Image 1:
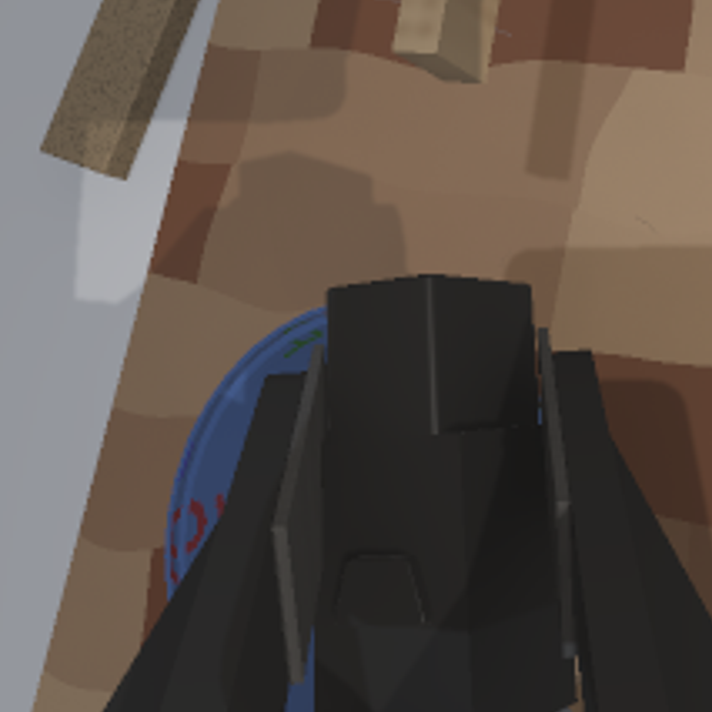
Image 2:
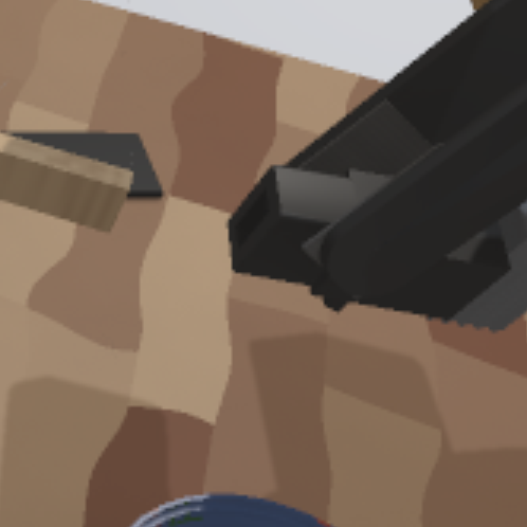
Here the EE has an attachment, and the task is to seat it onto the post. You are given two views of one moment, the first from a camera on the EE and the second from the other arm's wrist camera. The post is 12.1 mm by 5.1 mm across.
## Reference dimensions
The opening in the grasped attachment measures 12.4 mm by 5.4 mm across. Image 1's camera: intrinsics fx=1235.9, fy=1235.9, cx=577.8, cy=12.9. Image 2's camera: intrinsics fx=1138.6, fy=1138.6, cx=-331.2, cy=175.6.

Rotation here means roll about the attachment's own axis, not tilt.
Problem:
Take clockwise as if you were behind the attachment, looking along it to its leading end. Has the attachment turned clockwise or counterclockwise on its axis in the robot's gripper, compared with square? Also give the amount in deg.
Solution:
Counterclockwise, 30°
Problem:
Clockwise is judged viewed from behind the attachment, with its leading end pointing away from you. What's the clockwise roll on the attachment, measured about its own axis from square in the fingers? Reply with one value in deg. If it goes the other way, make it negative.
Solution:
-30
